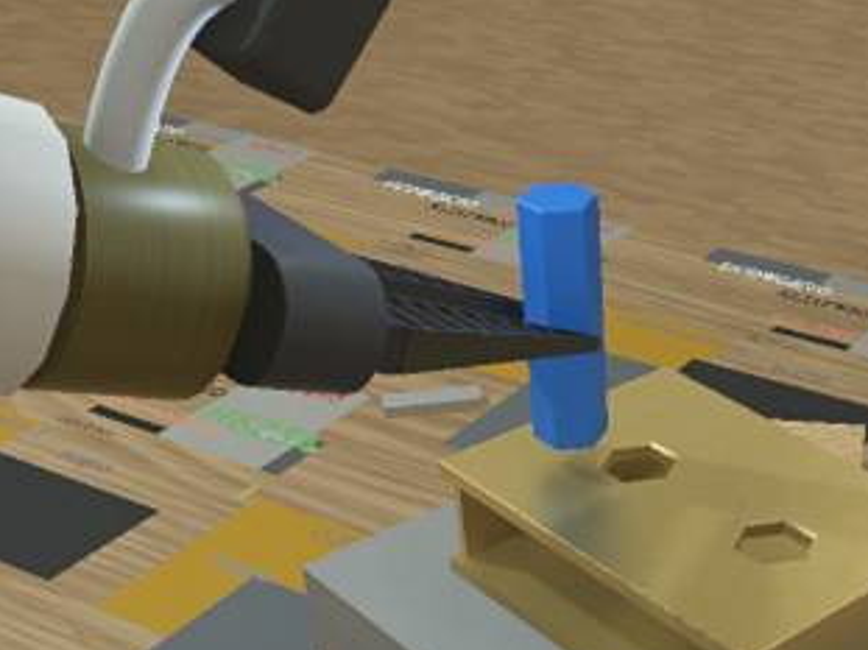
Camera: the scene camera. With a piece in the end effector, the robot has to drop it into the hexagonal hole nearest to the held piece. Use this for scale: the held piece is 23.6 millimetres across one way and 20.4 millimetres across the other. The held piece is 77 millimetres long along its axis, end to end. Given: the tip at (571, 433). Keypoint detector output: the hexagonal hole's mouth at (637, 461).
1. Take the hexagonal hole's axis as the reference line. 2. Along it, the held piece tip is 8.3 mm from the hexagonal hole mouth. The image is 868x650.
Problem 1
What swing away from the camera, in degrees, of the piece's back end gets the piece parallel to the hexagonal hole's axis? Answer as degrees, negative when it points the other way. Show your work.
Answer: Tip at (571, 433)
50 mm back along its center line: (562, 285)
If it were straight, that would be at (562, 285)
The difference has a component of 0.0 px toward the camera
At about 1.44 px/mm, that's 0.0 / 1.44 = 0.0 mm
Its back end leans asin(0.0 / 50) = 0° that way
=> 0
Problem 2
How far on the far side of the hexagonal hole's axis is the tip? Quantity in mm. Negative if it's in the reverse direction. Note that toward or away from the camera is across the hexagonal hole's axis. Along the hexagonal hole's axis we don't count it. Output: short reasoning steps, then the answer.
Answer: Tip at (571, 433), hexagonal hole at (637, 461)
Gap along the axis ≈ 8.3 mm
Pushed straight in, it lands at (572, 456)
Its miss has a component of 7.5 px away from the camera
Scale that way ≈ 1.62 px/mm
Offset = 7.5 / 1.62 = 4.6 mm
=> 4.6
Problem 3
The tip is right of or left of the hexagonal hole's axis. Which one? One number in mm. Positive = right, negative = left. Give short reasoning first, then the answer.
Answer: Tip at (571, 433), hexagonal hole at (637, 461)
Gap along the axis ≈ 8.3 mm
Pushed straight in, it lands at (572, 456)
Its miss has a component of 65.1 px left
Scale that way ≈ 3.19 px/mm
Offset = 65.1 / 3.19 = 20.4 mm
=> -20.4
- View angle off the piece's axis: 60°
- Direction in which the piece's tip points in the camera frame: [-0.02, 0.81, 0.59]
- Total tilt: 0°
